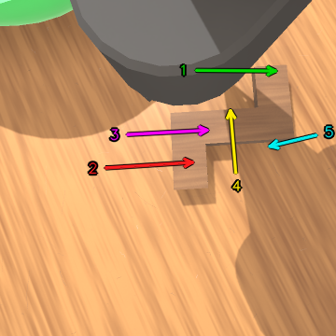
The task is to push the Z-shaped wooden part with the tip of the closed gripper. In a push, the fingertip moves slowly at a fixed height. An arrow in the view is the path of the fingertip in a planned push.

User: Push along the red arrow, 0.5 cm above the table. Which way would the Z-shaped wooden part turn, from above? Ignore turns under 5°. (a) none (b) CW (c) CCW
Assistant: c
